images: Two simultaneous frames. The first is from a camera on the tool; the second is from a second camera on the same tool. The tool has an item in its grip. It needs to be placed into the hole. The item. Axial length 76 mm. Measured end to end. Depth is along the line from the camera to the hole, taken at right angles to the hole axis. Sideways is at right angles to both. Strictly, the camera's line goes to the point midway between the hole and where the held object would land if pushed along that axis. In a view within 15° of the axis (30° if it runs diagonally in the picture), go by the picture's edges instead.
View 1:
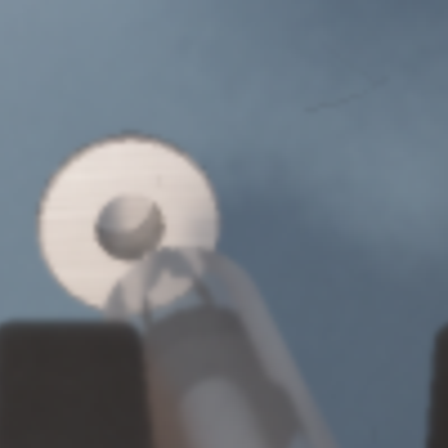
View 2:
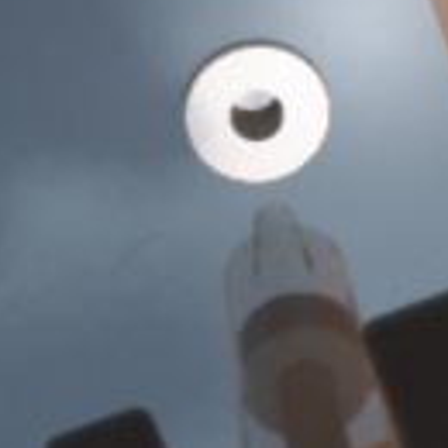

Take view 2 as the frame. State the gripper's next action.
Shift the item 2.5 mm closer to the camera. Then slide it straight in.

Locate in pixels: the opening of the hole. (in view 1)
x=130, y=227

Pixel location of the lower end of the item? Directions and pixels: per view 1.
x=164, y=273

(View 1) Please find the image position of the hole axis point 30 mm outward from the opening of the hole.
x=169, y=331

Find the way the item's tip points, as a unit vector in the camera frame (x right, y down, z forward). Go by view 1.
[-0.04, -0.26, 0.96]

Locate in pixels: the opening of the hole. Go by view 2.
x=257, y=116

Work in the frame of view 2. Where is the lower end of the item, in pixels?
x=274, y=221

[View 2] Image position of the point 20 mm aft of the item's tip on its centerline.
x=292, y=317

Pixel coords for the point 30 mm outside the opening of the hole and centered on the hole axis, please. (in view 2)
x=275, y=231

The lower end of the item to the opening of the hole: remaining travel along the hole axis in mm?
22.8 mm

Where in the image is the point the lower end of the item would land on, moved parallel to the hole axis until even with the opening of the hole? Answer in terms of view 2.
x=260, y=136

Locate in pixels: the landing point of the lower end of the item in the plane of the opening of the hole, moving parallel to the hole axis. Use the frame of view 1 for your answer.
x=135, y=201
